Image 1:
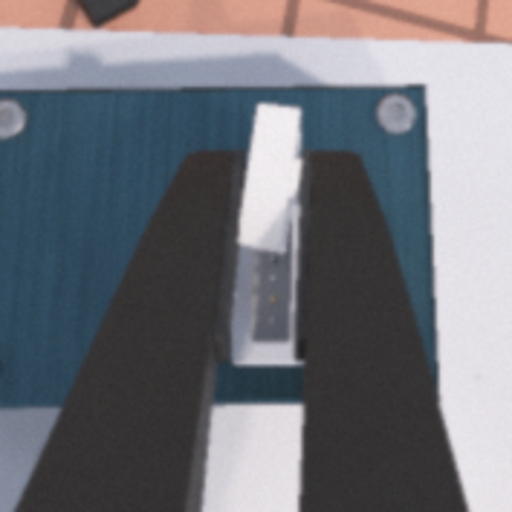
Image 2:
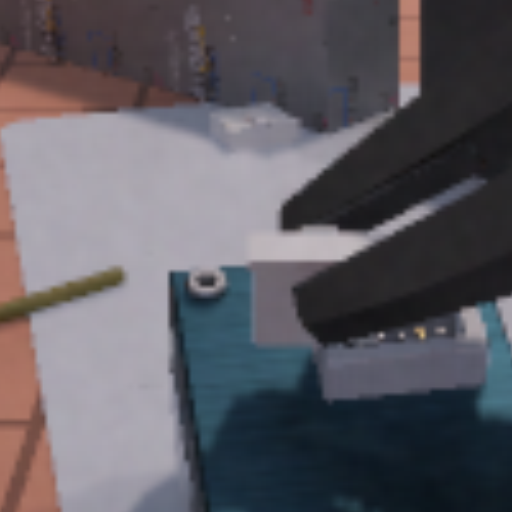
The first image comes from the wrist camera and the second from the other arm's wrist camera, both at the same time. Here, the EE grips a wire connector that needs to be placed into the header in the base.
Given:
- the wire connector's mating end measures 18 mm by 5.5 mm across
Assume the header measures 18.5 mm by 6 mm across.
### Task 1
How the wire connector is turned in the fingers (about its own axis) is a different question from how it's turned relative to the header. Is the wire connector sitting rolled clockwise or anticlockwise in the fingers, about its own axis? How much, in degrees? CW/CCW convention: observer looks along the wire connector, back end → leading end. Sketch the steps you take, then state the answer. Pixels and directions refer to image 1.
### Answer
Across its leading end, its midline runs from [259, 189] to [294, 193]
Square in the fingers, that would run from [259, 191] to [294, 191]
So it's rolled about 7° clockwise
So: Clockwise, 7°

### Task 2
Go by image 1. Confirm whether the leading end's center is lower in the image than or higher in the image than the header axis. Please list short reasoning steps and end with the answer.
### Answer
Leading end at [276, 191], header at [271, 277]
Gap along the axis ≈ 0.1 mm
Pushed straight in, it lands at [276, 191]
Its miss has a component of 85.7 px toward the top of the picture
Scale that way ≈ 6.7 px/mm
Offset = 85.7 / 6.7 = 12.8 mm
So: Higher

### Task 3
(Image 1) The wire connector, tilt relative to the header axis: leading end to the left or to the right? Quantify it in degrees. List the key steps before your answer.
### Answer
Leading end at [276, 191]
10 mm back along its center line: [272, 181]
If it were straight, that would be at [272, 181]
The difference has a component of 0.0 px to the right
At about 6.8 px/mm, that's 0.0 / 6.8 = 0.0 mm
Its back end leans asin(0.0 / 10) = 0° that way
So: 0°

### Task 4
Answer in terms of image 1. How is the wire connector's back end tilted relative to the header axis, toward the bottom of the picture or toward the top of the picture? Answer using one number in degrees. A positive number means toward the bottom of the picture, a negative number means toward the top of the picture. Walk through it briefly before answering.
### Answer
Leading end at [276, 191]
10 mm back along its center line: [272, 181]
If it were straight, that would be at [272, 181]
The difference has a component of 0.0 px toward the top of the picture
At about 6.9 px/mm, that's 0.0 / 6.9 = 0.0 mm
Its back end leans asin(0.0 / 10) = 0° that way
So: 0

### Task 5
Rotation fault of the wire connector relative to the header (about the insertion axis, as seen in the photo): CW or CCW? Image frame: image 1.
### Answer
CW

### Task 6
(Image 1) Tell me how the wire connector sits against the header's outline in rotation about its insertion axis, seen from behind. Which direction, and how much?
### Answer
Clockwise, 8 degrees
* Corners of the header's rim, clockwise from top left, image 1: [253, 215], [292, 214], [291, 342], [250, 343]
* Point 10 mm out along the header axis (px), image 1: [267, 273]
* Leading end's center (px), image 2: [315, 332]
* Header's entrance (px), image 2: [401, 327]
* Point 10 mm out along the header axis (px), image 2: [406, 277]
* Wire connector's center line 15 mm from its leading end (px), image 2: [318, 255]
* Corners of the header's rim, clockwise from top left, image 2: [336, 319], [458, 307], [467, 335], [343, 347]
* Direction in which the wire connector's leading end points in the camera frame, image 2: [-0.05, 0.74, 0.67]
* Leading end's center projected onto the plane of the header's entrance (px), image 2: [315, 333]

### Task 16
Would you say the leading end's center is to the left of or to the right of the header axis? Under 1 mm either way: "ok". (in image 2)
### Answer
Left

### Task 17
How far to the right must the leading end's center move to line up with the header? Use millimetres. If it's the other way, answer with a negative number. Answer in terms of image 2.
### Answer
12.6
